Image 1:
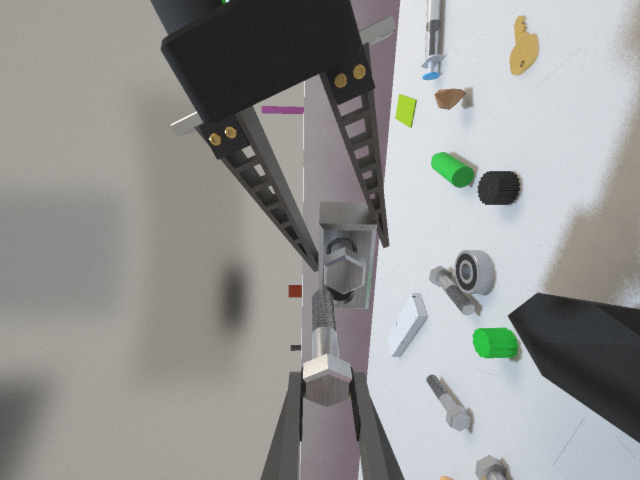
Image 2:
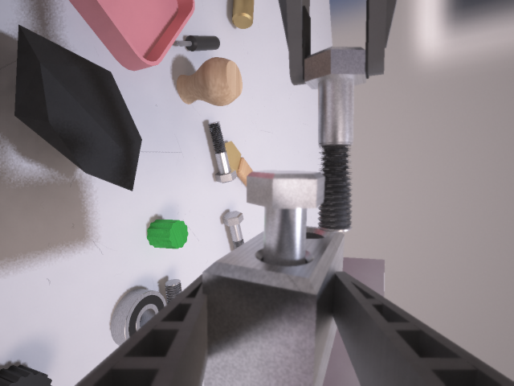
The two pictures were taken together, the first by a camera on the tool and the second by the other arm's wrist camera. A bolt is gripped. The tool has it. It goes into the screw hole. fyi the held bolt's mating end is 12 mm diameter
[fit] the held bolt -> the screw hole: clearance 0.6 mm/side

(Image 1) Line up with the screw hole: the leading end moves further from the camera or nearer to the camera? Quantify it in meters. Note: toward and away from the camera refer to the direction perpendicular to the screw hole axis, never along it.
0.0005 m nearer

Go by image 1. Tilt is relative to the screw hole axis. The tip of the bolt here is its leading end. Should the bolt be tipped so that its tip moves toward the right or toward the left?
Its tip should move toward the right.

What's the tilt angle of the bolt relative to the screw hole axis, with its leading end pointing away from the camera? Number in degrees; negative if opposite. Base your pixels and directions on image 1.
0

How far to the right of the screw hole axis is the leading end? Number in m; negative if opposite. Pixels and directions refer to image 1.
-0.0098
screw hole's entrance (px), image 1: x=339, y=293
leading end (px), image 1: x=322, y=297
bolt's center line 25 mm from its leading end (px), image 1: x=324, y=329
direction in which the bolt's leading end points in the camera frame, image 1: [0.00, -0.43, 0.90]
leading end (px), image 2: x=334, y=228
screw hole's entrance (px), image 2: x=306, y=232
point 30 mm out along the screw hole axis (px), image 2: x=309, y=149
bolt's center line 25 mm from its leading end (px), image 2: x=335, y=157
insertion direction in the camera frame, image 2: [-0.01, 0.99, 0.13]
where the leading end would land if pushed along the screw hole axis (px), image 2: x=334, y=235
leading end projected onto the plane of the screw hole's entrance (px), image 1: x=322, y=294
